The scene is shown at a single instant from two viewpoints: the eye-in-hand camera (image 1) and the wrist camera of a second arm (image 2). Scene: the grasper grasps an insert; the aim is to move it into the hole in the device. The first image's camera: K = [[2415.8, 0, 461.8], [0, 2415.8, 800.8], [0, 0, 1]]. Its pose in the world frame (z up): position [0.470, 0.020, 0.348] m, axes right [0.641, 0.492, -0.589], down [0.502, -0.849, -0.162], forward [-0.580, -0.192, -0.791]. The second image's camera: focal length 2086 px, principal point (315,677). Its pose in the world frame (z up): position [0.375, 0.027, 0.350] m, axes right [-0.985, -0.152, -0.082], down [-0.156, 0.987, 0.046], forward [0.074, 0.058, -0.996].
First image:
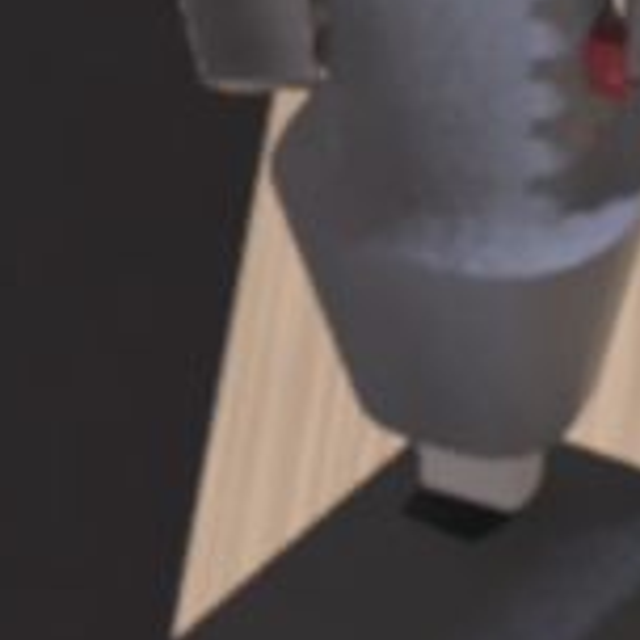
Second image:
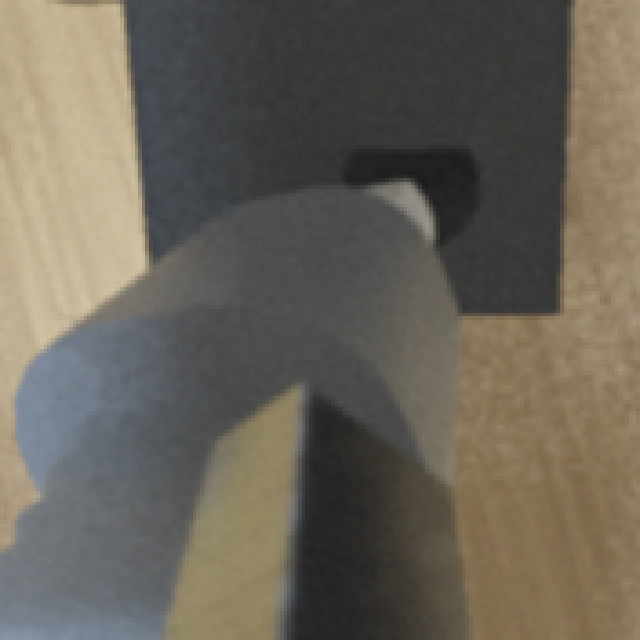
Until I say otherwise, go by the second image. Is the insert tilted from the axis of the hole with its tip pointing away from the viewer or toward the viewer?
Toward
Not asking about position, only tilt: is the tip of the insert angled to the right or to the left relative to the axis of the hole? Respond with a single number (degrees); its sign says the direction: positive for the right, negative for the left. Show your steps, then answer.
Tip at (371,221)
30 mm back along its center line: (163,607)
If it were straight, that would be at (365,584)
The difference has a component of 205.8 px to the left
At about 25.43 px/mm, that's 205.8 / 25.43 = 8.1 mm
Its rear end leans asin(8.1 / 30) = 16° that way, so its tip points to the right
=> 16
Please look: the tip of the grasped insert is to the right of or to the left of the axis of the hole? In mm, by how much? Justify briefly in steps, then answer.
Tip at (371,221), hole at (410,189)
Gap along the axis ≈ 2.4 mm
Pushed straight in, it lands at (371,199)
Its miss has a component of 38.7 px to the left
Scale that way ≈ 19.8 px/mm
Offset = 38.7 / 19.8 = 2.0 mm
=> 2.0 mm left
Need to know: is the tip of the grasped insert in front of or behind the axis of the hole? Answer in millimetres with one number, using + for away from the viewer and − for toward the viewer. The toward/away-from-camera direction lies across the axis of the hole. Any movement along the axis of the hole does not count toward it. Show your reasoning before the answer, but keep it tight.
The second image: tip at (371,221), hole at (410,189)
The first image: tip at (480,476), hole at (461,506)
Let g be the gap along the axis, d the offset away from the second image's camera, and s the offset to the right in the second image
s ≈ -2.0 mm
In the second image it looks 1.5 mm out along the axis: 0.44 g + 0.9 d + 0.02 s = 1.5
In the first image it looks 1.2 mm out along the axis: 0.81 g + 0.32 d + 0.49 s = 1.2
Solving: g = 2.5 mm, d = 0.5 mm
=> 0.5
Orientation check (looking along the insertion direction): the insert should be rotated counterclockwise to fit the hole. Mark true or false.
False
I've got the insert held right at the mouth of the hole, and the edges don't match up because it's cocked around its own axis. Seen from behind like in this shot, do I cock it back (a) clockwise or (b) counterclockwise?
a
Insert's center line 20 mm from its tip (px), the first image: (473,181)
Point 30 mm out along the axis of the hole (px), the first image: (295,22)
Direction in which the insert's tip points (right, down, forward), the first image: [0.02, 0.61, 0.79]
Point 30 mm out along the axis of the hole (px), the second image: (415,536)
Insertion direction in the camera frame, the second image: [0.03, -0.64, 0.77]
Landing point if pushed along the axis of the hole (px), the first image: (491,510)
